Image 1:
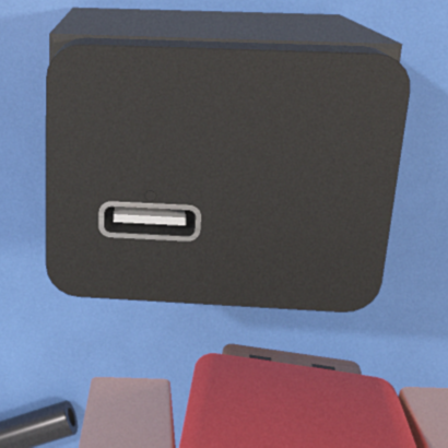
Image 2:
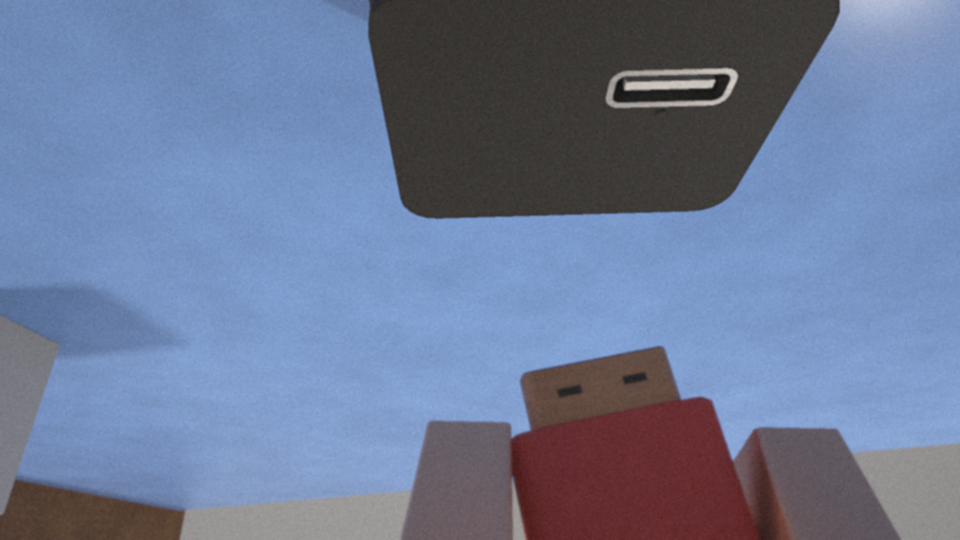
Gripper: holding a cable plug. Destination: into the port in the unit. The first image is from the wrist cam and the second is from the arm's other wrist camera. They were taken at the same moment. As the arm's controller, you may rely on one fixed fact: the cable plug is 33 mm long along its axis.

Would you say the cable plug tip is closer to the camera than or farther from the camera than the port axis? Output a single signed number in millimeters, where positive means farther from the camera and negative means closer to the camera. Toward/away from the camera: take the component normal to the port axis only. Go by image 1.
4

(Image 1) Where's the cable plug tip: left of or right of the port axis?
Right

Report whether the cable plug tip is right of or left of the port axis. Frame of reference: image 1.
Right

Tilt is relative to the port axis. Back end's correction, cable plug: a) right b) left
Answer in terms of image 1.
a

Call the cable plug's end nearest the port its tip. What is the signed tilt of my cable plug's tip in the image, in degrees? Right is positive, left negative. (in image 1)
7.6°

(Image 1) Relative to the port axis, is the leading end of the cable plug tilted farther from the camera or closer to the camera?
Farther

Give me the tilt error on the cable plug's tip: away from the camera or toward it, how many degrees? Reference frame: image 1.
Away from the camera, 9.0°

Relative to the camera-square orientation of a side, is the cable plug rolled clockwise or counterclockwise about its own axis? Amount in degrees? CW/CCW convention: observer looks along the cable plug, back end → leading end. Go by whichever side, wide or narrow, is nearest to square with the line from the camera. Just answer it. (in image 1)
8.5° clockwise
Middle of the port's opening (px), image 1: (149, 221)
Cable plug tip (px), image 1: (289, 369)
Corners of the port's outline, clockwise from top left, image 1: (104, 205), (196, 210), (194, 236), (103, 232)
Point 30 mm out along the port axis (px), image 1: (149, 296)
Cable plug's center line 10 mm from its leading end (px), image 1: (292, 408)
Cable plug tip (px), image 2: (590, 363)
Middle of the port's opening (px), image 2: (670, 88)
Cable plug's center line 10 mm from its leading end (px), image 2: (613, 444)
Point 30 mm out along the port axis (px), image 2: (711, 243)
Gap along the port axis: 47 mm
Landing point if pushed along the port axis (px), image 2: (555, 90)
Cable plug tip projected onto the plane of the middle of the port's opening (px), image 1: (243, 226)

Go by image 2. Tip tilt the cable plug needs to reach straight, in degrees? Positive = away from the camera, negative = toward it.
+9.9°
